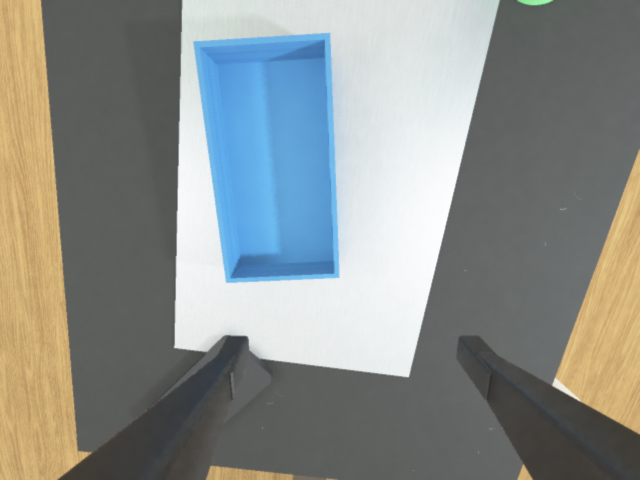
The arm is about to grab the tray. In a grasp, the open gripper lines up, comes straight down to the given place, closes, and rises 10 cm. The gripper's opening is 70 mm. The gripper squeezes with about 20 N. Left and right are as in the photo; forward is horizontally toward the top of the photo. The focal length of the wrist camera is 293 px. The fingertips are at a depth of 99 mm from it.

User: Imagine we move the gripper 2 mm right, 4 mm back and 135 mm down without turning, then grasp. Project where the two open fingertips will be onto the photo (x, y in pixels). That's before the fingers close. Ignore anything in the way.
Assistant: (294, 251) and (382, 251)

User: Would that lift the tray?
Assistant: No
